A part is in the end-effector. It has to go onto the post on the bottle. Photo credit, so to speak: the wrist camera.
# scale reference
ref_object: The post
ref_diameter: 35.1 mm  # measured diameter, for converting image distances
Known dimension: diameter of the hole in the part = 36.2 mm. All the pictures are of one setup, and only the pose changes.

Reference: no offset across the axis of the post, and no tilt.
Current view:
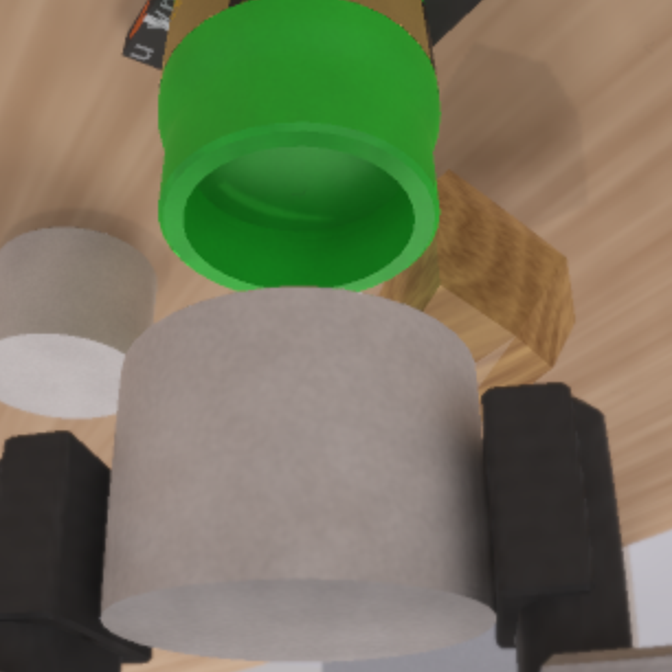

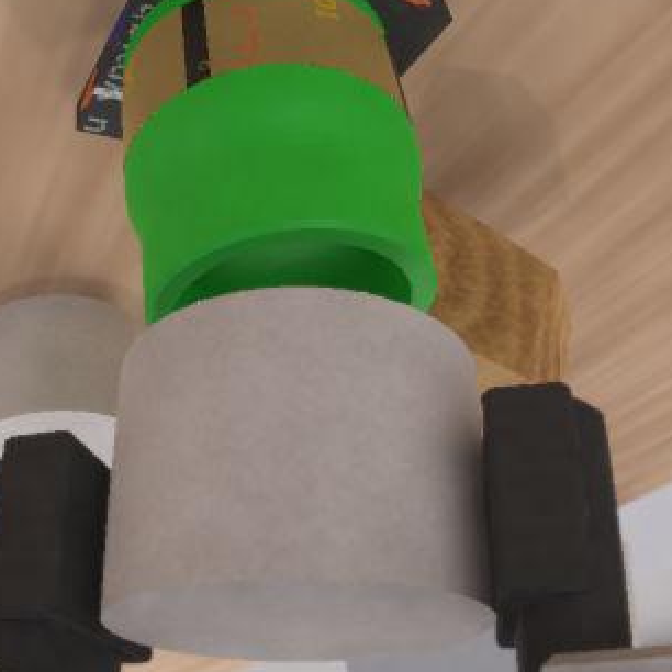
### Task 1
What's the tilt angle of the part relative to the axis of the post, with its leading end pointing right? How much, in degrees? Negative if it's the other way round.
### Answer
7
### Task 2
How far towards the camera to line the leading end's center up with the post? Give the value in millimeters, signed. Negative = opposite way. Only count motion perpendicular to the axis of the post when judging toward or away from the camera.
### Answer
-2.4
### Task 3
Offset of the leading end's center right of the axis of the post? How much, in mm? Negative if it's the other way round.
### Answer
-0.6
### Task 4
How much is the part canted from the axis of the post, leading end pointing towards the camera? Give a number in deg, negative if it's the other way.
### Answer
-3
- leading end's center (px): (298, 385)
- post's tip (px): (293, 312)
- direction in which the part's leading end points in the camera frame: [0.00, -0.93, 0.36]
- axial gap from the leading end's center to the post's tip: 10.8 mm

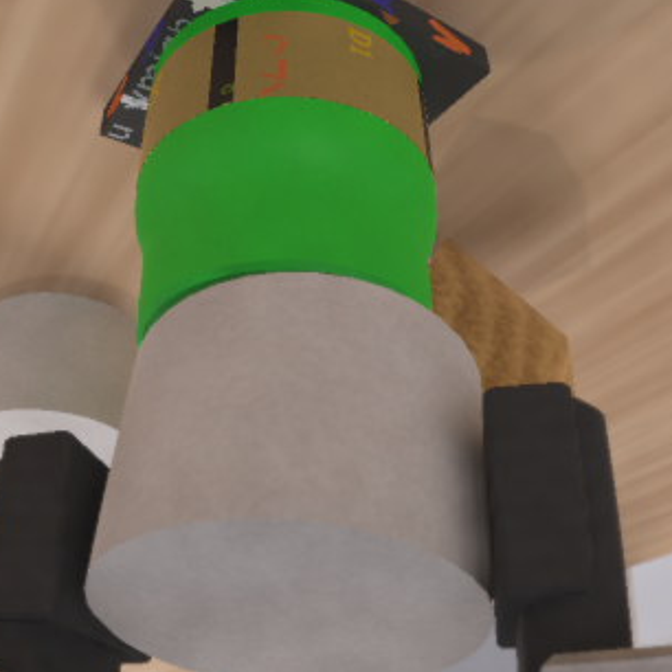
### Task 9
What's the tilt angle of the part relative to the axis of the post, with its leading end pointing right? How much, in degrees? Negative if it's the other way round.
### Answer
4
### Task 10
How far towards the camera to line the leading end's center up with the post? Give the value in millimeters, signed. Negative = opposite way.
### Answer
-1.1
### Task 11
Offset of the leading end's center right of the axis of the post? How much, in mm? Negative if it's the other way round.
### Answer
2.5
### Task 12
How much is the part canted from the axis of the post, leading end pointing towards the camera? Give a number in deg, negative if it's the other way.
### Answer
-12
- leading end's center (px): (306, 397)
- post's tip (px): (285, 351)
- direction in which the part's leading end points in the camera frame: [0.07, -0.84, 0.53]
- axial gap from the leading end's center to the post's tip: 6.7 mm

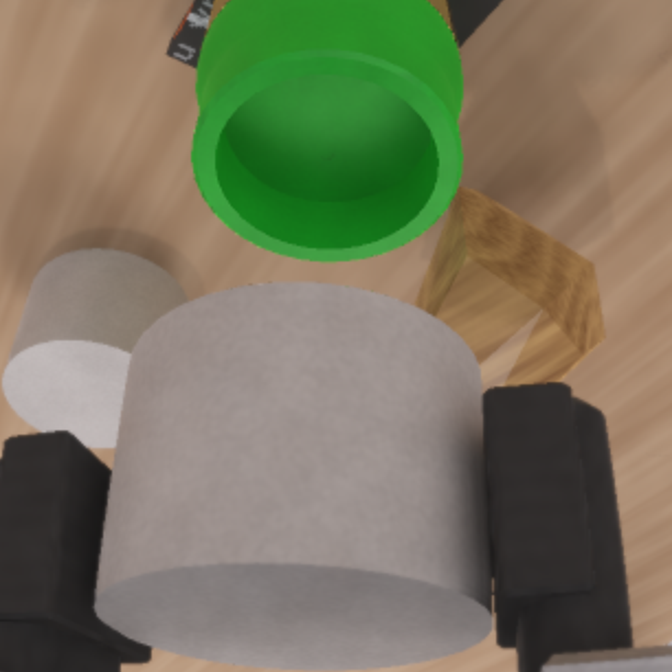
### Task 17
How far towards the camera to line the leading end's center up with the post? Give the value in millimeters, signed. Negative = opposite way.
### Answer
7.4
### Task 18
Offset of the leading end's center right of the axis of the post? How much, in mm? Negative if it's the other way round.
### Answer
-1.4
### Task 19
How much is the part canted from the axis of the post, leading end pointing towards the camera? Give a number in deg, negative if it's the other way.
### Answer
7
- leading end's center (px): (304, 388)
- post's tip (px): (326, 168)
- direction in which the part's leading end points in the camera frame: [0.04, -0.91, 0.41]
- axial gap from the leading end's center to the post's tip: 30.6 mm
